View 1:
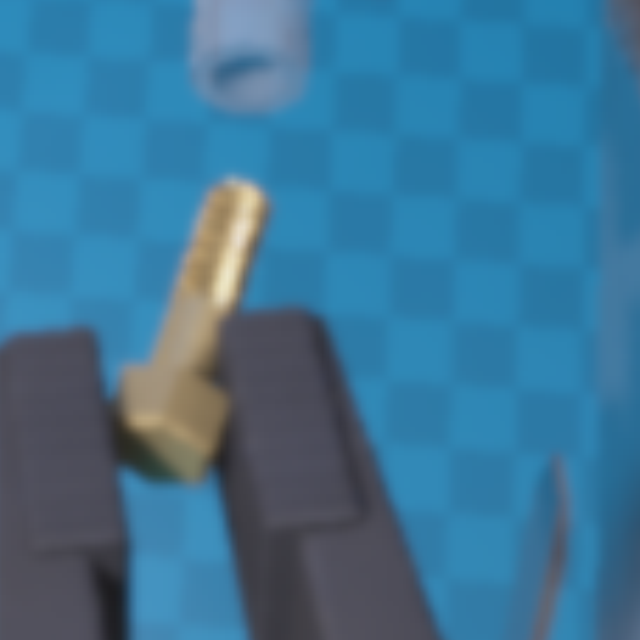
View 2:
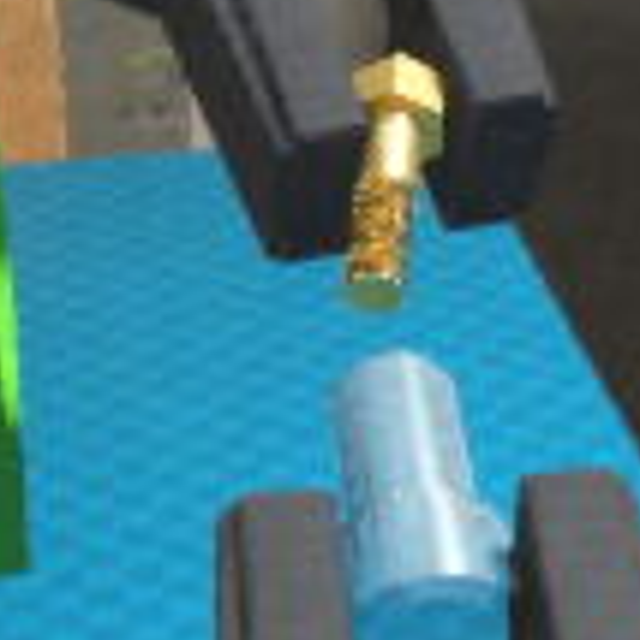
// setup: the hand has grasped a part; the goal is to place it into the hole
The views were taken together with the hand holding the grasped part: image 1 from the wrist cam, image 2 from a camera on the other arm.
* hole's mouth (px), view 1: (248, 78)
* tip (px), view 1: (240, 202)
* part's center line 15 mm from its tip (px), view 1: (187, 357)
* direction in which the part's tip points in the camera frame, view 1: [0.32, -0.74, 0.59]
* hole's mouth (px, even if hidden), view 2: (392, 397)
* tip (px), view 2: (373, 295)
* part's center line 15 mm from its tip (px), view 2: (390, 162)
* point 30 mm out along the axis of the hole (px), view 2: (347, 148)
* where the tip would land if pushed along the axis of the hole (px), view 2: (392, 398)
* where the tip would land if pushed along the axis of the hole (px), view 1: (248, 79)
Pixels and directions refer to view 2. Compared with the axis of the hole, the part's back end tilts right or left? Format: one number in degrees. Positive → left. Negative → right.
-13
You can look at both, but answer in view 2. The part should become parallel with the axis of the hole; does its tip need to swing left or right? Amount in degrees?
13° right
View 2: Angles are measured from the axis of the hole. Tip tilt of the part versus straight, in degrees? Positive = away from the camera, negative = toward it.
+3°
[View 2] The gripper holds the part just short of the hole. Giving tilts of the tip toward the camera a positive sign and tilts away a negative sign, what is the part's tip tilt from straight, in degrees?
-3°
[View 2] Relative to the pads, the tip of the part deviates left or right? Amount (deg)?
24° left
